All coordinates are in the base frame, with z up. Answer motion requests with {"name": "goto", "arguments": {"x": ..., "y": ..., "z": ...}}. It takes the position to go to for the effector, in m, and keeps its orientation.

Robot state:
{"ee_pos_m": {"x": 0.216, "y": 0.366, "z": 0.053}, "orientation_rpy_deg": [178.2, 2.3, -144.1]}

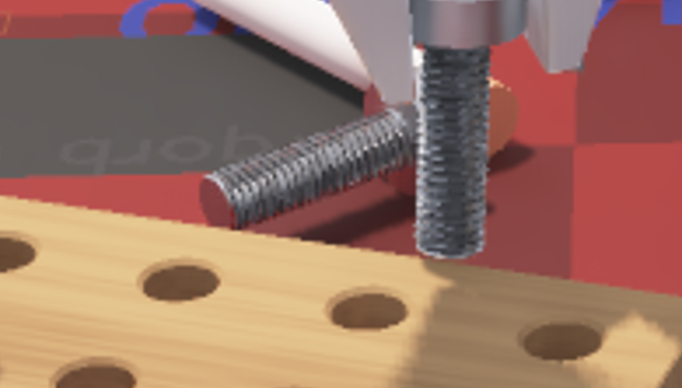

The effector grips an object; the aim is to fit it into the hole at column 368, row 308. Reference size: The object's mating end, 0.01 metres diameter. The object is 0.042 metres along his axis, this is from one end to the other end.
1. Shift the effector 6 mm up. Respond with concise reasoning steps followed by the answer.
Now at {"x": 0.216, "y": 0.366, "z": 0.053}
Move by {"x": 0.000, "y": 0.000, "z": 0.006}
x: 0.216 + 0.000 = 0.216
y: 0.366 + 0.000 = 0.366
z: 0.053 + 0.006 = 0.059
=> {"name": "goto", "arguments": {"x": 0.216, "y": 0.366, "z": 0.059}}

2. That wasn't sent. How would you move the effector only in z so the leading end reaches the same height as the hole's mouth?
{"name": "goto", "arguments": {"x": 0.216, "y": 0.366, "z": 0.051}}
